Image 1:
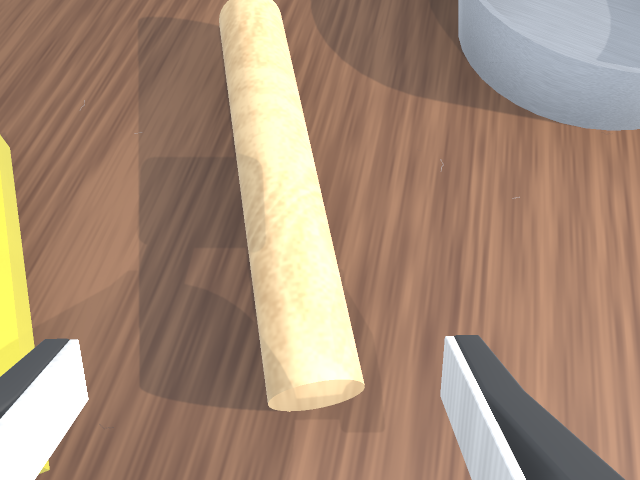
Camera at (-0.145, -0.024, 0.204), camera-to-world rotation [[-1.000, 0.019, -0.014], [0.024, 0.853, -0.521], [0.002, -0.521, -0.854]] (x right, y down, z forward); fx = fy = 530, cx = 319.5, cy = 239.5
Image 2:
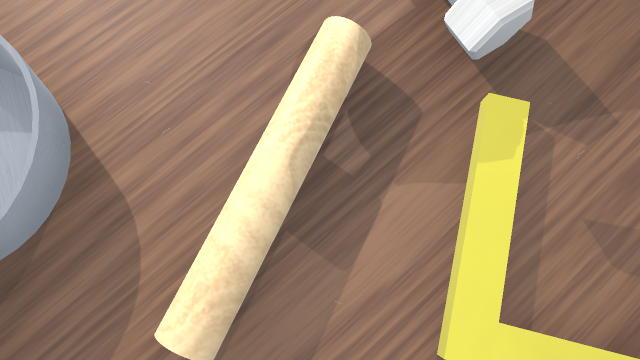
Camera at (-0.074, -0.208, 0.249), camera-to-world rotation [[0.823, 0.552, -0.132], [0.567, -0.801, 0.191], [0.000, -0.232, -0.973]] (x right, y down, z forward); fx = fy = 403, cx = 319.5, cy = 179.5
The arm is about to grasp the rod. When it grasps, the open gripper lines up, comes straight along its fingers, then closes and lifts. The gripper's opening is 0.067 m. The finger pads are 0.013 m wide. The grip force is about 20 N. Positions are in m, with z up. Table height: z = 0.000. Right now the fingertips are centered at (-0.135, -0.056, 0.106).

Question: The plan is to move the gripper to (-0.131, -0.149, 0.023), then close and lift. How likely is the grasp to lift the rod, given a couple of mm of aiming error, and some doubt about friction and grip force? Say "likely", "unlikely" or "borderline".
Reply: likely

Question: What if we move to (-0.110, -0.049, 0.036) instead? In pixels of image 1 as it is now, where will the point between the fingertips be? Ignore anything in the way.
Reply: (198, 467)
